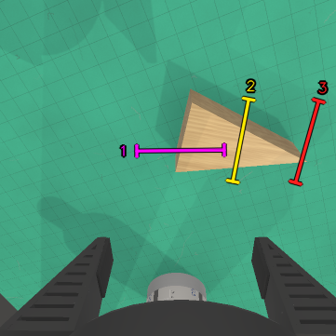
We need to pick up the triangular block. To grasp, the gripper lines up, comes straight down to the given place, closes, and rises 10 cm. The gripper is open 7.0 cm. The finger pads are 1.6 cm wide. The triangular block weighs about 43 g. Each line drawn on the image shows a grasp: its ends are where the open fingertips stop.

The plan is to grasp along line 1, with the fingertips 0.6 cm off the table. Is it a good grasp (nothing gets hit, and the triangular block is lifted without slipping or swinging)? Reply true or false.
false
